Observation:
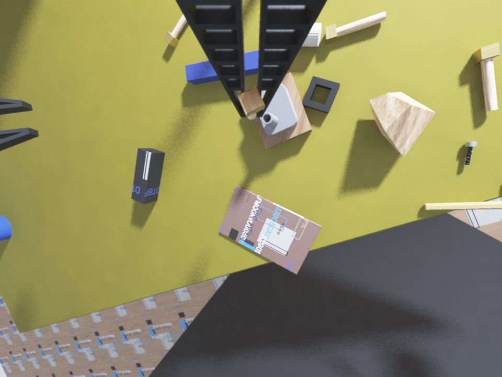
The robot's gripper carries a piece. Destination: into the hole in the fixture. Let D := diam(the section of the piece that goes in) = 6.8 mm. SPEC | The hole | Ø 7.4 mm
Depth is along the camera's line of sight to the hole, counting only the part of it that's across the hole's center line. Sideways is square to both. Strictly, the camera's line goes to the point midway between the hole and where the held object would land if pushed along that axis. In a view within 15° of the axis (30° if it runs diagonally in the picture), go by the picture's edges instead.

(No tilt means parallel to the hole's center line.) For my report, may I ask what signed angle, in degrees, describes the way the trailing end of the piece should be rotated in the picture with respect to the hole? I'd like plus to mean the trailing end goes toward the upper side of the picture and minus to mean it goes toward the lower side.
-8°
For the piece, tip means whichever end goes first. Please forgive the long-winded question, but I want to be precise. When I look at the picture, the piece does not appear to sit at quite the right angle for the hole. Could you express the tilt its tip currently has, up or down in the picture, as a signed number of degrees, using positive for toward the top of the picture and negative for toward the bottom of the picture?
-8°
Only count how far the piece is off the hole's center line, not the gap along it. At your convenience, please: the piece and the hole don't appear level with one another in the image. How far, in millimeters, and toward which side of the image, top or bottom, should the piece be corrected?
Toward the top, 3.0 mm
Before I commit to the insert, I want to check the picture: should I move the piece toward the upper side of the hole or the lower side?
Move it toward the upper side in the picture.
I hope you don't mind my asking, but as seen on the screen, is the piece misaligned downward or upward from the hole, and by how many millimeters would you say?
Downward, 3.0 mm
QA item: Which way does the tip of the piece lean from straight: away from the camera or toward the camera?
The tip leans 17° away from the camera.
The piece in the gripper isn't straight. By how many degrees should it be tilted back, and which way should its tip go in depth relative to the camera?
17°, tip toward the camera
